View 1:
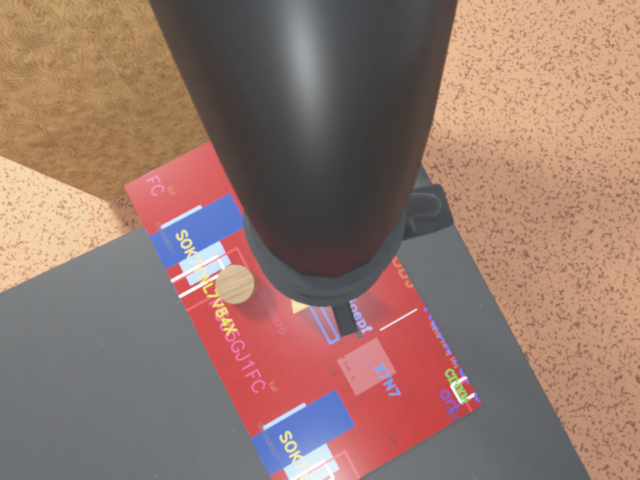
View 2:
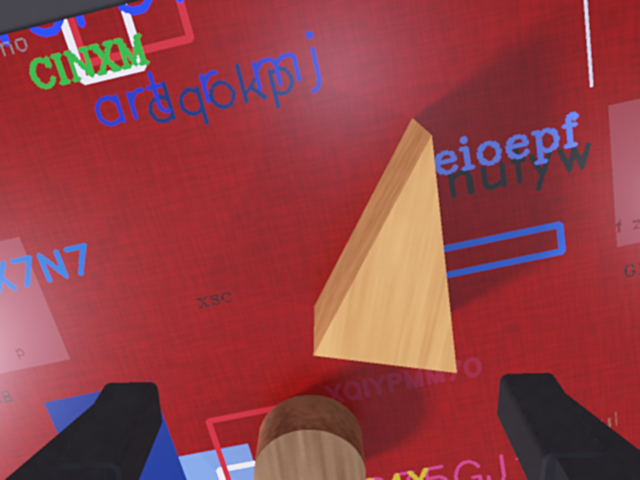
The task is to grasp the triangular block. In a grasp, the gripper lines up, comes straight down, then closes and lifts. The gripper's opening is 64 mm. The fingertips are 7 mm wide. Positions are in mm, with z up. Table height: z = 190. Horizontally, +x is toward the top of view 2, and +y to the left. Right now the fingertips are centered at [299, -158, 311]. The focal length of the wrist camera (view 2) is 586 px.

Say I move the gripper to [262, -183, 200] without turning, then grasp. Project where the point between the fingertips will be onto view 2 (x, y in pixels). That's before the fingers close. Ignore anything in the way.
[388, 313]

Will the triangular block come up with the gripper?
Yes
